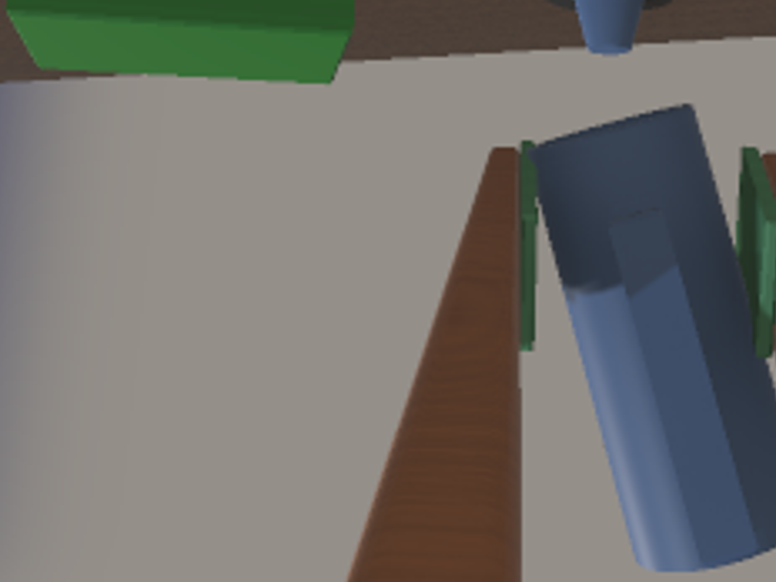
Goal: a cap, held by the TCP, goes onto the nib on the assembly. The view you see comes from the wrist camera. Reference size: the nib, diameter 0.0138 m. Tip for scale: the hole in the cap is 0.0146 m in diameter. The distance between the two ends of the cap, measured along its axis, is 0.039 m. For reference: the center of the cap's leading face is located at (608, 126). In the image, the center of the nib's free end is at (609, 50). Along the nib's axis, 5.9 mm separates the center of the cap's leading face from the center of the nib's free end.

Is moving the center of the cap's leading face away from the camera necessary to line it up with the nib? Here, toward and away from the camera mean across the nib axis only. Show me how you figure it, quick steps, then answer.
Leading end at (608, 126), nib at (609, 50)
Gap along the axis ≈ 5.9 mm
Pushed straight on, it lands at (608, 67)
Its miss has a component of 17.1 px away from the camera
Scale that way ≈ 2.1 px/mm
Offset = 17.1 / 2.1 = 8.1 mm
Answer: No
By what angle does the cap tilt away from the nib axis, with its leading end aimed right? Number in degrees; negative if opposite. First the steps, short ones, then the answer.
Leading end at (608, 126)
30 mm back along its center line: (694, 432)
If it were straight, that would be at (609, 452)
The difference has a component of 86.2 px right
At about 10.63 px/mm, that's 86.2 / 10.63 = 8.1 mm
Its tail end leans asin(8.1 / 30) = 16° that way, so its leading end points left
Answer: -16
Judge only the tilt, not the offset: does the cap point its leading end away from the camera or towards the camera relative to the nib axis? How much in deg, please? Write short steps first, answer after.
If it were straight, the cap would be seen about 81° from end-on
It's seen about 92° from end-on
Its tail end leans 92 - 81 = 11° away from the camera, so its leading end points towards the camera
Answer: 11 degrees towards
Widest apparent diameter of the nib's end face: 43 px
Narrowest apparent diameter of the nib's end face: 9 px
